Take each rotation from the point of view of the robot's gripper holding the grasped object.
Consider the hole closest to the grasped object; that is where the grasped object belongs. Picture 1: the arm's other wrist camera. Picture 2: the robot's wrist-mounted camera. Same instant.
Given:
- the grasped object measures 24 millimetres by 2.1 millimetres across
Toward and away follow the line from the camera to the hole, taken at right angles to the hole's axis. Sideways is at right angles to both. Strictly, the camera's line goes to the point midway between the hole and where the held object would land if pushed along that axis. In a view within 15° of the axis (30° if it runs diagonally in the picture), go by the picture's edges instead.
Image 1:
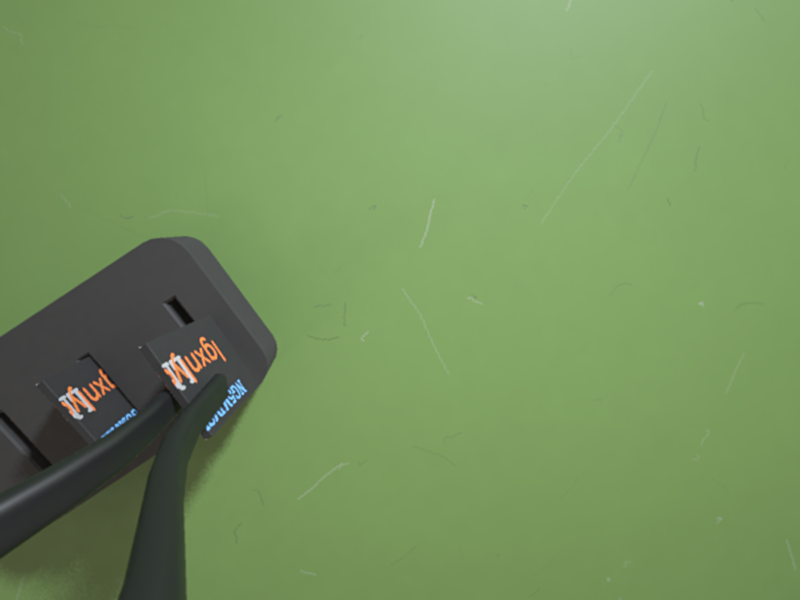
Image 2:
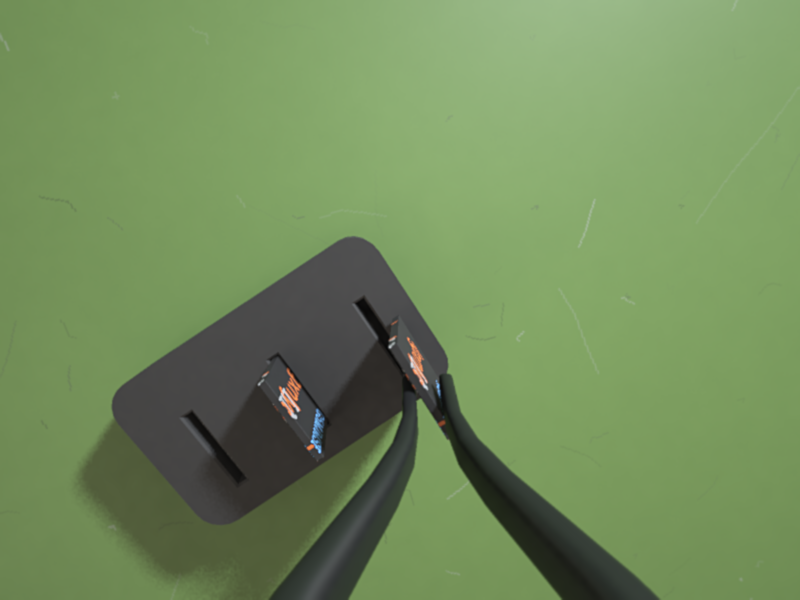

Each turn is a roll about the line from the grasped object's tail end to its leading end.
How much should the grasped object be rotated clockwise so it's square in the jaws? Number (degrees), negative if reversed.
29
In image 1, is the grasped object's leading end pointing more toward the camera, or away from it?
Away
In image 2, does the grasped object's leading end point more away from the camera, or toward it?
Away
